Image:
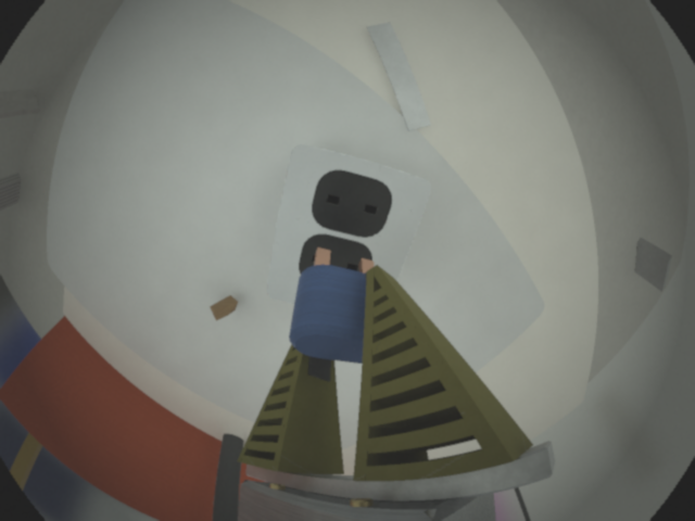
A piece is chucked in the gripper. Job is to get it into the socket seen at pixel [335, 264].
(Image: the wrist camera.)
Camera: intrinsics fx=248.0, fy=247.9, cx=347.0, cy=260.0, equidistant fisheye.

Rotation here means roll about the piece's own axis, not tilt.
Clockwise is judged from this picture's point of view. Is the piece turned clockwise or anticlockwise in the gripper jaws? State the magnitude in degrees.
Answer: anticlockwise, 26.3°
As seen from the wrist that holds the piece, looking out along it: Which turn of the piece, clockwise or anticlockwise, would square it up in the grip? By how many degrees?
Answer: clockwise, 26.3°
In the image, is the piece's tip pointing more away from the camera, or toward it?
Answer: away
